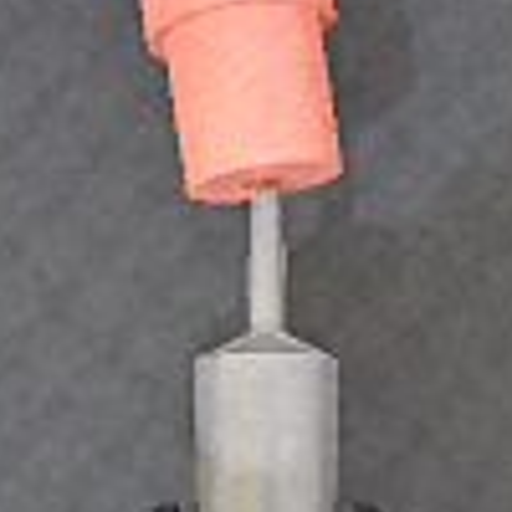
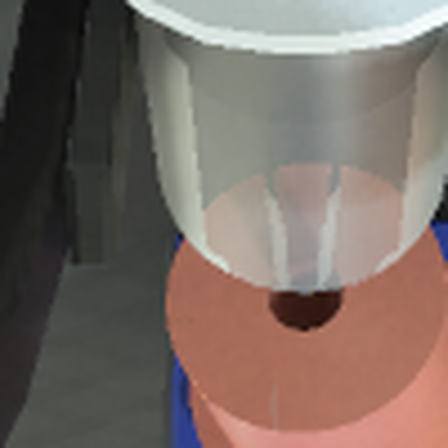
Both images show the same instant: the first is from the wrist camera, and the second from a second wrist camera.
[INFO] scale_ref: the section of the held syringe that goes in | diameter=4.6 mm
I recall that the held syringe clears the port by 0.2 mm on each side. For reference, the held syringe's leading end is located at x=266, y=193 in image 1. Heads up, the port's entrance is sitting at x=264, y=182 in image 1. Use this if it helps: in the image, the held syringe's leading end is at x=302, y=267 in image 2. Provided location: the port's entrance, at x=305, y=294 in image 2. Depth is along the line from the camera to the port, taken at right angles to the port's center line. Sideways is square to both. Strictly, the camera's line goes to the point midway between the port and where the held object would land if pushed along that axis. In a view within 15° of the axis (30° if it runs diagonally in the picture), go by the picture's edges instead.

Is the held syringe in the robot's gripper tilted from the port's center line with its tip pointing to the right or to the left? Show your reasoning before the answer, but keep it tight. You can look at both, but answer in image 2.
Tip at x=302, y=267
30 mm back along its center line: x=302, y=88
If it were straight, that would be at x=218, y=82
The difference has a component of 73.7 px to the right
At about 18.21 px/mm, that's 73.7 / 18.21 = 4.0 mm
Its tail end leans asin(4.0 / 30) = 8° that way, so its tip points to the left
Final answer: Left

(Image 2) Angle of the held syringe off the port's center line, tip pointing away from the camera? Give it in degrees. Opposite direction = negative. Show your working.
Tip at x=302, y=267
30 mm back along its center line: x=302, y=88
If it were straight, that would be at x=218, y=82
The difference has a component of 37.8 px nearer to the camera
At about 16.36 px/mm, that's 37.8 / 16.36 = 2.3 mm
Its tail end leans asin(2.3 / 30) = 4° that way, so its tip points further from the camera
Final answer: 4

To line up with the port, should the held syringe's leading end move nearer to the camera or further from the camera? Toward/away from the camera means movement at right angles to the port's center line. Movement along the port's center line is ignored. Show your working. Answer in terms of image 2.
Image 2: tip at x=302, y=267, port at x=305, y=294
Image 1: tip at x=266, y=193, port at x=264, y=182
Let g be the gap along the axis, d the offset away from image 2's camera, and s the offset to the right in image 2
s ≈ 0.6 mm
In image 2 it looks 1.7 mm out along the axis: 0.36 g + 0.93 d = 1.7
In image 1 it looks 1.4 mm out along the axis: 0.98 g + 0.19 d + 0.07 s = 1.4
Solving: g = 1.1 mm, d = 1.4 mm
Final answer: Nearer

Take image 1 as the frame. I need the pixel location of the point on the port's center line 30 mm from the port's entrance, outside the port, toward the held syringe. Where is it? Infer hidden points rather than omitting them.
x=303, y=427

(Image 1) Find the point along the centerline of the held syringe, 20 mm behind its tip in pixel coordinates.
x=266, y=357

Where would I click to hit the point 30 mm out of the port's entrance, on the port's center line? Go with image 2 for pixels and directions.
x=222, y=115

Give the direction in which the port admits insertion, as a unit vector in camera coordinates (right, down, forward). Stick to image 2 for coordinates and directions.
[0.15, 0.43, 0.89]

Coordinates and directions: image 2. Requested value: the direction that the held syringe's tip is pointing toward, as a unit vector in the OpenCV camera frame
[0.00, 0.42, 0.91]

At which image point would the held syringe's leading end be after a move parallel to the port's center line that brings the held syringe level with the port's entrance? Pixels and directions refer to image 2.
x=305, y=273

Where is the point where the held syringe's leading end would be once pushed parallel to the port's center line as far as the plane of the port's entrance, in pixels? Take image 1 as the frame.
x=265, y=184

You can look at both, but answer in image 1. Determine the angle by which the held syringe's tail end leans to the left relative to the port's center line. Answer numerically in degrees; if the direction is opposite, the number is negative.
9

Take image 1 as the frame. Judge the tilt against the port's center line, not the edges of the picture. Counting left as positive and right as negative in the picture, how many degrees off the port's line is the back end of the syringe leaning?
9°
